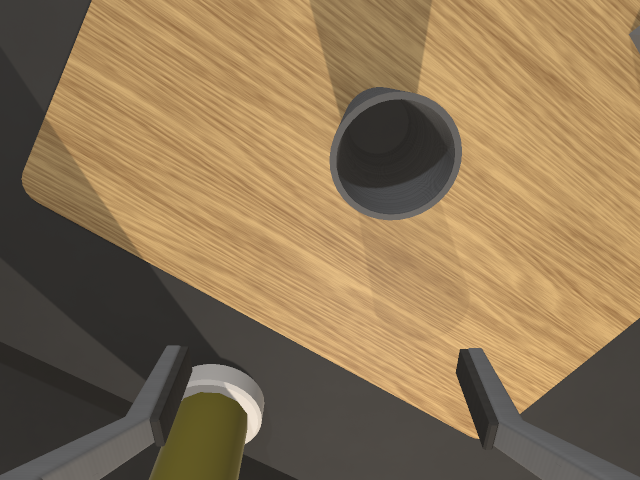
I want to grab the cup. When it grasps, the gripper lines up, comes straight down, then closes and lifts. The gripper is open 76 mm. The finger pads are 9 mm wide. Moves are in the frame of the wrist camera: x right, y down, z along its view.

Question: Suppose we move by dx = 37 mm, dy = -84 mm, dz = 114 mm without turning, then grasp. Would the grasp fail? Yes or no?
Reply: No

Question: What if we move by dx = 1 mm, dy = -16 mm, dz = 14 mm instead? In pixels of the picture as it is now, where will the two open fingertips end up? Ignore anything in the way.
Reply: [206, 297] and [446, 299]

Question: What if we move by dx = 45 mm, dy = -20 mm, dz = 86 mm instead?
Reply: [337, 269] and [497, 270]

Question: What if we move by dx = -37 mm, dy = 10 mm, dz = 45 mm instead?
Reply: [129, 352] and [325, 354]

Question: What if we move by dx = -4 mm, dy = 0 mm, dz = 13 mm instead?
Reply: [189, 347] and [431, 349]
